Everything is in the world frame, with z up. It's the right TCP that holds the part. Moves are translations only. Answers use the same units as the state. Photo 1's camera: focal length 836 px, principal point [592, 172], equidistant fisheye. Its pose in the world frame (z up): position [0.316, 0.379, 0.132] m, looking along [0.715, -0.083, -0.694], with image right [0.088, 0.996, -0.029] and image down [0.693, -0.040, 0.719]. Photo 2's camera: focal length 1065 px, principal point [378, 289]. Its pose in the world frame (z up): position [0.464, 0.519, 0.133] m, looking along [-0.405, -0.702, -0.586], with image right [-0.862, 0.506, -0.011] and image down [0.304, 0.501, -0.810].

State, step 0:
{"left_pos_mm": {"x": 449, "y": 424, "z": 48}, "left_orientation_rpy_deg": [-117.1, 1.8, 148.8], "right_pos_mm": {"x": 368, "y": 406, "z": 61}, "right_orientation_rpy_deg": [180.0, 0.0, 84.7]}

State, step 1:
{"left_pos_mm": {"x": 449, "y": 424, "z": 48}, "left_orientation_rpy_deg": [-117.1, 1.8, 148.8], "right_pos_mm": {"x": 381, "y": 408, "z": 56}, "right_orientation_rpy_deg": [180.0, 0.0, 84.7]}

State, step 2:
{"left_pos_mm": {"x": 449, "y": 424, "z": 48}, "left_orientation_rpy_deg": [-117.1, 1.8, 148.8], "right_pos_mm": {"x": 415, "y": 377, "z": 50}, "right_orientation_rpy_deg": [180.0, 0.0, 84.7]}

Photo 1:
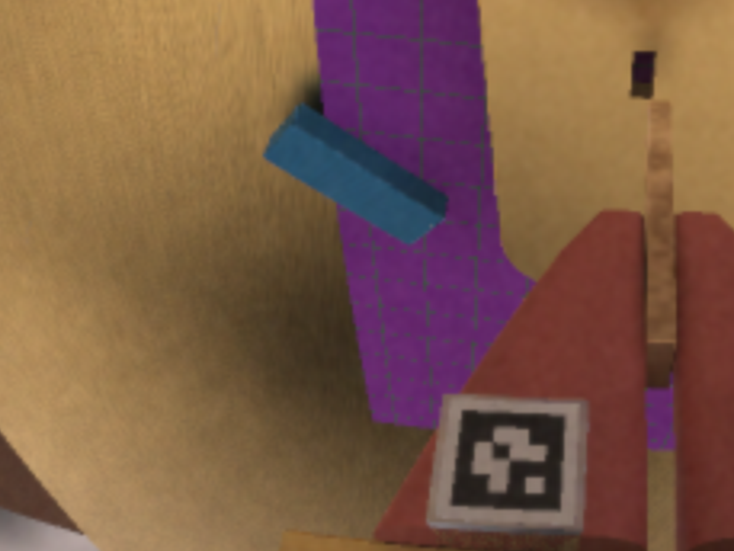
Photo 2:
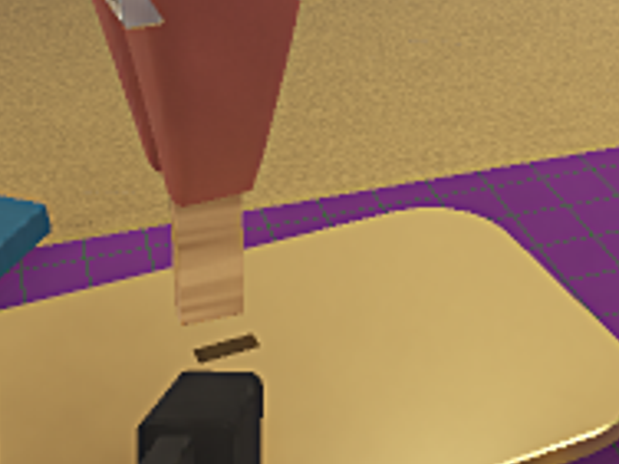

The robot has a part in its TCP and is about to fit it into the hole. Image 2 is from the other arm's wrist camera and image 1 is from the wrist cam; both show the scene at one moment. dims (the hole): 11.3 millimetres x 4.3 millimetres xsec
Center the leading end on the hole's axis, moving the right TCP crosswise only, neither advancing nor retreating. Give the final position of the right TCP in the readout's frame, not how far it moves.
{"x": 412, "y": 375, "z": 50}

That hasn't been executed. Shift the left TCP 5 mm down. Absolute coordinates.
{"x": 449, "y": 424, "z": 43}
